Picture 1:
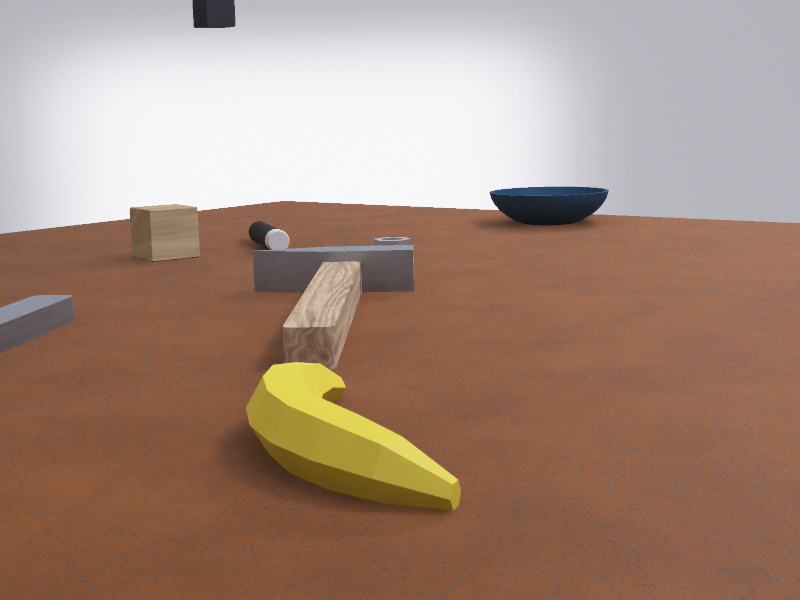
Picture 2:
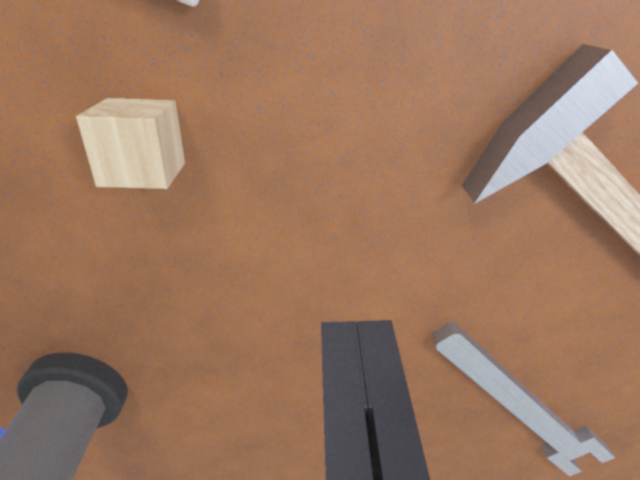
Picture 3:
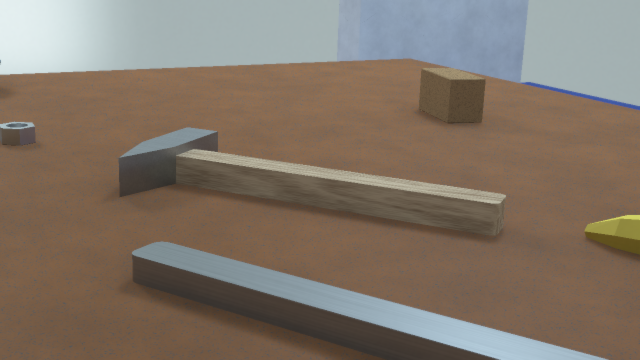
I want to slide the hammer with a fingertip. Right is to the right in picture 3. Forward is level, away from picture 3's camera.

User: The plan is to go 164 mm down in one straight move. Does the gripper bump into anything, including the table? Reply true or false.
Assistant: false
